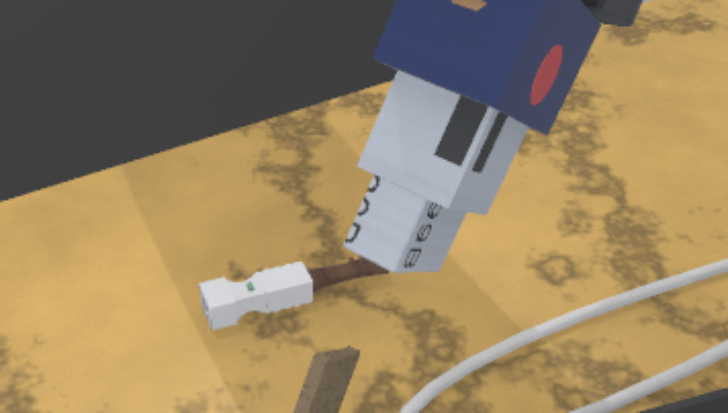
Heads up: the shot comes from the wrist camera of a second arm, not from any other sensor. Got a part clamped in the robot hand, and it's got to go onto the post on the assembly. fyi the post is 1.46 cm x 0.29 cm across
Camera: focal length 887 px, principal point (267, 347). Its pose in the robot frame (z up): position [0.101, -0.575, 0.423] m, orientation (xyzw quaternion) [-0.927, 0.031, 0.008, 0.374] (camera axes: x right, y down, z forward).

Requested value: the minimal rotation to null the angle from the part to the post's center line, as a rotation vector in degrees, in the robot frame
[-2, -3, 2]
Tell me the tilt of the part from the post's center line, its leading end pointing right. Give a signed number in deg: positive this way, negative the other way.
-4
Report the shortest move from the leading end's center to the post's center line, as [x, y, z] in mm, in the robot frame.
[-2.7, 3.0, -0.4]
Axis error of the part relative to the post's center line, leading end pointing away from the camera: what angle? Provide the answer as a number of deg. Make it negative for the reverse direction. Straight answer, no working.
1
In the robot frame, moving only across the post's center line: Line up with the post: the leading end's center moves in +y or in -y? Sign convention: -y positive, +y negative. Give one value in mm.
-3.0
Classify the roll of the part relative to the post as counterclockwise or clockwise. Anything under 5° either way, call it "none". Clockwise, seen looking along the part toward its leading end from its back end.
none
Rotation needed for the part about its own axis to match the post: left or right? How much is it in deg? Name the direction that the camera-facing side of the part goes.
0°
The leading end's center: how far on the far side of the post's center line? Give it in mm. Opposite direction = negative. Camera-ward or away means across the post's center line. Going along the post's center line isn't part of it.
-2.2
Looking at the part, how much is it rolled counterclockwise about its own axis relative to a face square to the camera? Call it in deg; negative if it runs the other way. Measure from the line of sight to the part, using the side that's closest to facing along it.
-21
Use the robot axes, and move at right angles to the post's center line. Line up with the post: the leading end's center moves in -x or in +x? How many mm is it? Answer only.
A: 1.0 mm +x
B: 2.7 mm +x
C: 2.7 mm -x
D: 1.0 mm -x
C
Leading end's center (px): (392, 260)
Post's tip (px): (339, 351)
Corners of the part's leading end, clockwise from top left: (341, 246), (392, 248), (439, 272), (393, 273)
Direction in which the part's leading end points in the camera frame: [-0.37, 0.88, 0.30]
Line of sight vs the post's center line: 75°
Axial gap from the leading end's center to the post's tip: 19.9 mm
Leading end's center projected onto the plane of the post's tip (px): (355, 360)
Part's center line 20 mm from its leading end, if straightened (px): (433, 152)
